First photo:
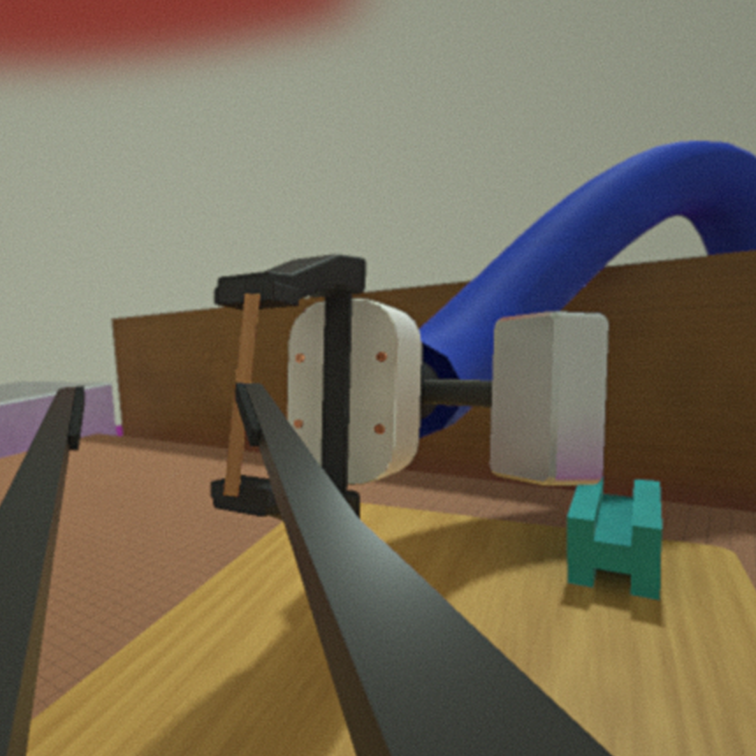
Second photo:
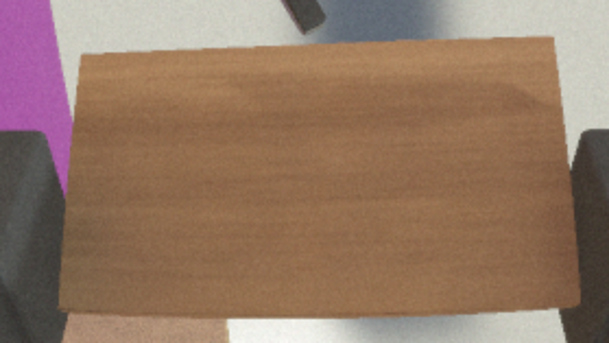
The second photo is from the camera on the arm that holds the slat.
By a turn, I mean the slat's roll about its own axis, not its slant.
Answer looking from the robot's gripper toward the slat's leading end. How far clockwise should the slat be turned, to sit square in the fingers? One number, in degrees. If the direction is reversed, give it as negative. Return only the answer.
5
